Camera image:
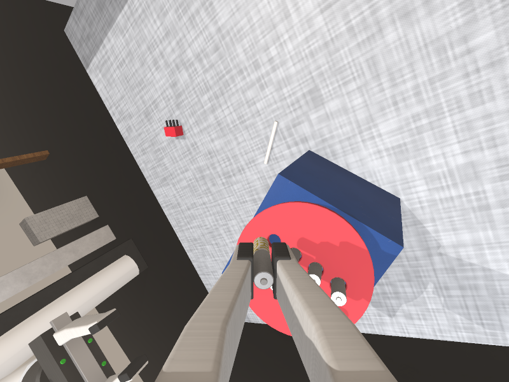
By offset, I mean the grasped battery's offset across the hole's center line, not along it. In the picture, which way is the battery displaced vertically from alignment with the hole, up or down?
Up

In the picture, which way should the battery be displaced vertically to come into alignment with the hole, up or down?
Down

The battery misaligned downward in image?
No

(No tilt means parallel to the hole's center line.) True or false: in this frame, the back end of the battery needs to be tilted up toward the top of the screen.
True

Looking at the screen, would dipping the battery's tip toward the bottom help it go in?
Yes

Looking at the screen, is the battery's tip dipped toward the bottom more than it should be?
No

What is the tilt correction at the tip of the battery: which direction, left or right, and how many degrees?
Right, 19°
